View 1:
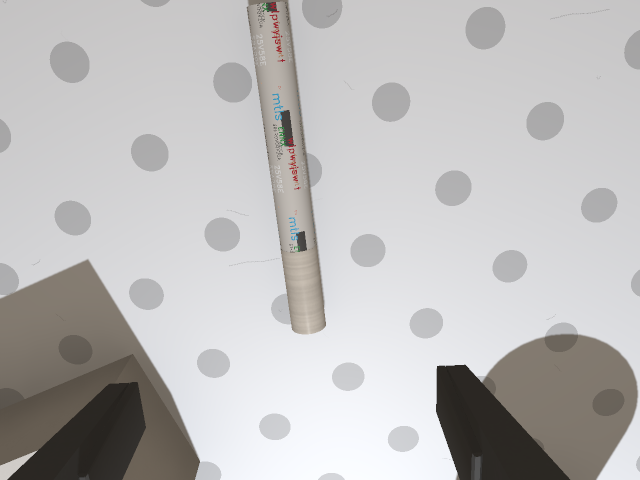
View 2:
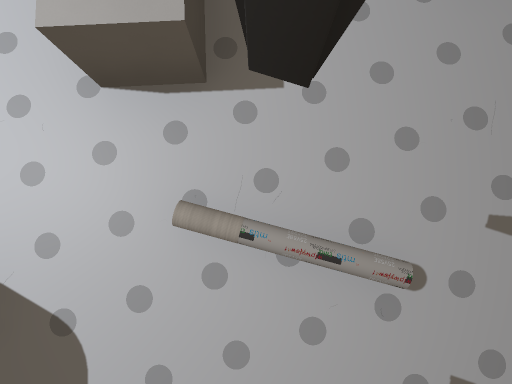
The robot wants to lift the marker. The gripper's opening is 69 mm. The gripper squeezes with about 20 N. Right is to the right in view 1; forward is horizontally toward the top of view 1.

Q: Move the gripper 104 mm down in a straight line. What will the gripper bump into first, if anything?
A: Nothing
